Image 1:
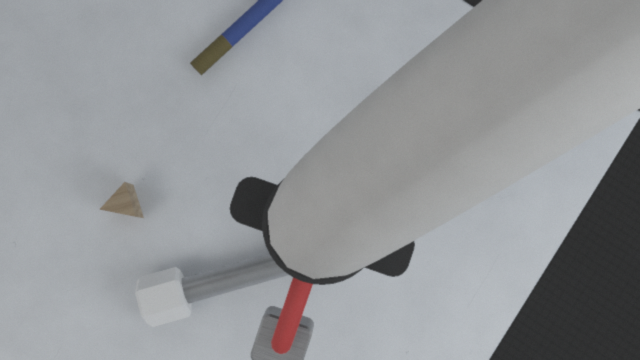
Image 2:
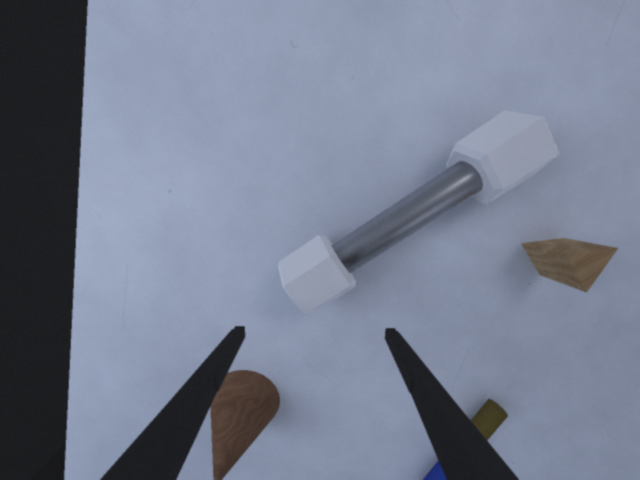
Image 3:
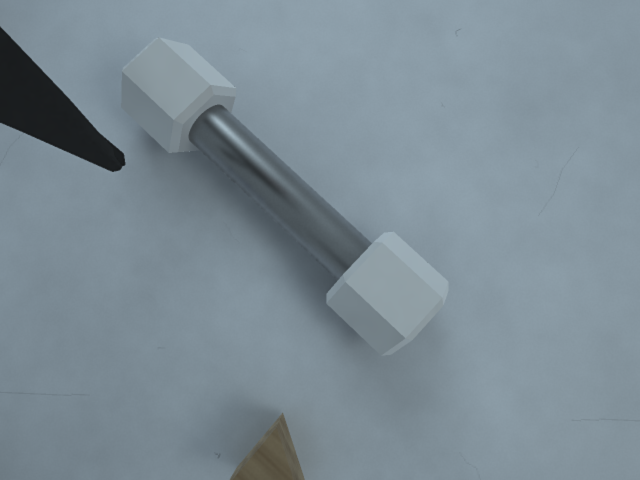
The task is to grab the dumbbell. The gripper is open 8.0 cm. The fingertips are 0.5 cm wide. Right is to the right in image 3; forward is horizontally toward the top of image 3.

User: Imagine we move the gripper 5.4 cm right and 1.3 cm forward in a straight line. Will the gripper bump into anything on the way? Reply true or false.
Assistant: false
